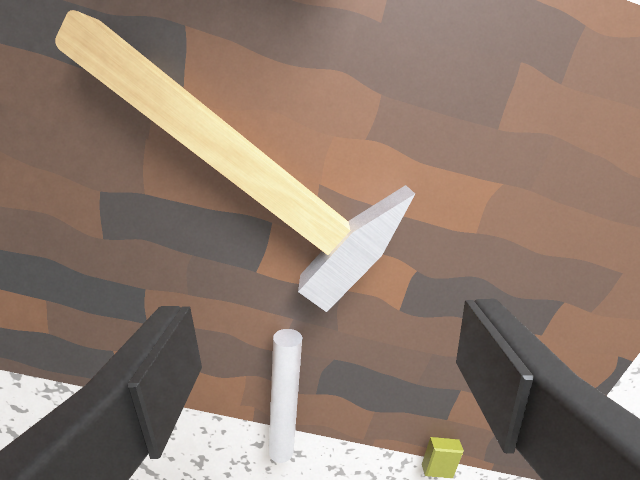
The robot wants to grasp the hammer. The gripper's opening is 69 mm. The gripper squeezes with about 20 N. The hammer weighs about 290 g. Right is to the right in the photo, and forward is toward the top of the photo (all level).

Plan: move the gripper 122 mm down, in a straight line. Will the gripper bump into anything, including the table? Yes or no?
Yes

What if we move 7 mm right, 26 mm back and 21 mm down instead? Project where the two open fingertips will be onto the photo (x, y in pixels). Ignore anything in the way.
(246, 361) and (444, 357)

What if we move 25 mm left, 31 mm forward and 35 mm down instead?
(146, 190) and (356, 184)

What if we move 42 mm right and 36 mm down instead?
(345, 275) and (536, 270)

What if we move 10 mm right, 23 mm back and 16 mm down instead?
(252, 364) and (460, 360)

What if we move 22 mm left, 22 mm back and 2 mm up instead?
(125, 405) and (371, 401)

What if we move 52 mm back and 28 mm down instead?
(239, 400) and (413, 397)

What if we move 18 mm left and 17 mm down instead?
(157, 302) and (378, 297)
